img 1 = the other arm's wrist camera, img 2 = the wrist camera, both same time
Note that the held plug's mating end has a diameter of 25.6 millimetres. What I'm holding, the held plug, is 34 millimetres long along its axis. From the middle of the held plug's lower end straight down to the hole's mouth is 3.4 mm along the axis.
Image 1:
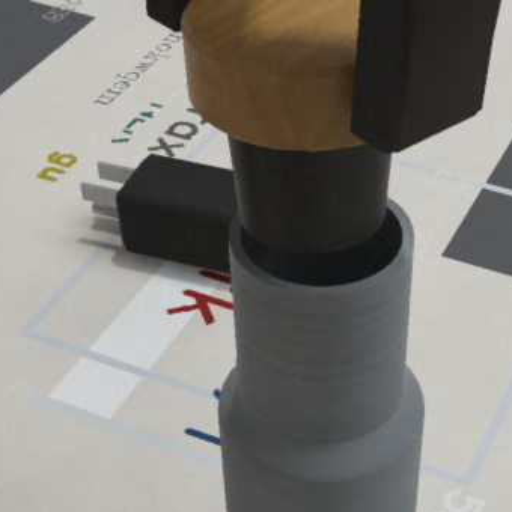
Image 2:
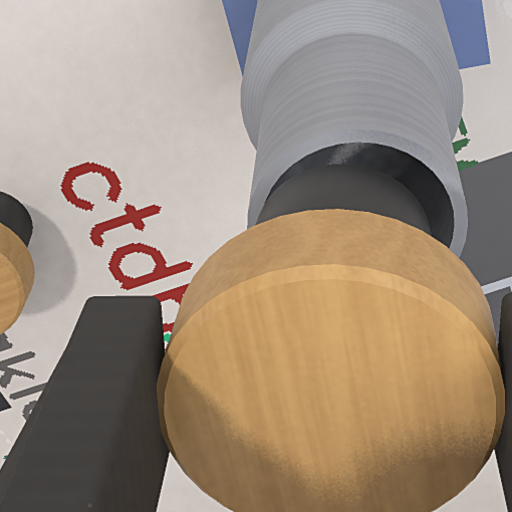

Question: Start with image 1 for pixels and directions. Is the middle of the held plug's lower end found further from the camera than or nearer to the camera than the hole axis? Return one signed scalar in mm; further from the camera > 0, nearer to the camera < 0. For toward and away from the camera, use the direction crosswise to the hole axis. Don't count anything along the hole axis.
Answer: 1.5
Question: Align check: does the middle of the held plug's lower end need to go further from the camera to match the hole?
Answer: No
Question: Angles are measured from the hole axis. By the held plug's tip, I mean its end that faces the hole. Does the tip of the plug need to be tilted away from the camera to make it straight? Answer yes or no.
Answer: yes
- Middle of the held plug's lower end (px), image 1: (312, 210)
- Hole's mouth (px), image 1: (321, 233)
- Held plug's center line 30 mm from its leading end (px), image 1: (308, 36)
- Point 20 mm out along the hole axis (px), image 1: (321, 128)
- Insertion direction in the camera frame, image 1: [-0.03, 0.72, 0.70]
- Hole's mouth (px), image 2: (358, 227)
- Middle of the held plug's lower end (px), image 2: (343, 241)
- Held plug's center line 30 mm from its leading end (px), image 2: (333, 392)
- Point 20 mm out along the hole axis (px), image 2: (362, 318)
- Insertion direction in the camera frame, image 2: [-0.07, -0.47, 0.88]
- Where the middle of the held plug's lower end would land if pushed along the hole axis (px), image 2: (343, 228)
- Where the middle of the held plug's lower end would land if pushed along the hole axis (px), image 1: (312, 227)
